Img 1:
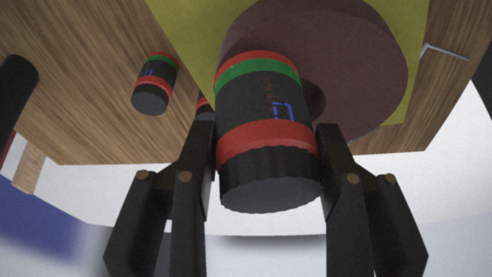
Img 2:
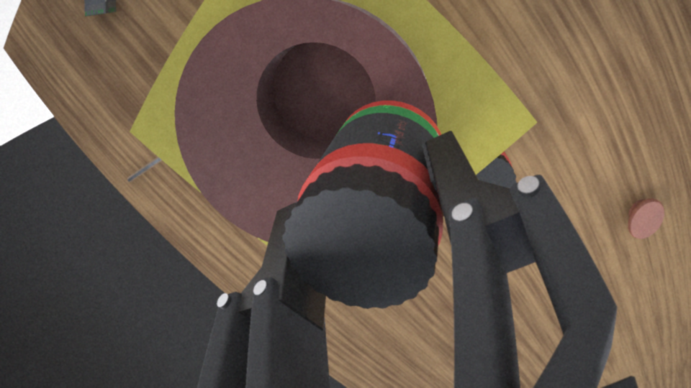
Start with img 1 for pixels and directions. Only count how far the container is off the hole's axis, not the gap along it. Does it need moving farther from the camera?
Yes.
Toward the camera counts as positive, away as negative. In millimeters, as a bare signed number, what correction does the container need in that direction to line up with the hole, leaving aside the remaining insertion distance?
-31.9
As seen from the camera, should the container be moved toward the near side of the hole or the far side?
far
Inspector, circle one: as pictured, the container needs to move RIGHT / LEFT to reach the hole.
Right
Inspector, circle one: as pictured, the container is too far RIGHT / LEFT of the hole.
Left
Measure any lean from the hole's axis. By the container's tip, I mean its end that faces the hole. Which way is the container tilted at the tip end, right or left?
Left
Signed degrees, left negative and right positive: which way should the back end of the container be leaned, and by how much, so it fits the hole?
-7.1°
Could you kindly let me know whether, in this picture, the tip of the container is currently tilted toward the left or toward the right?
The tip is tilted toward the left.
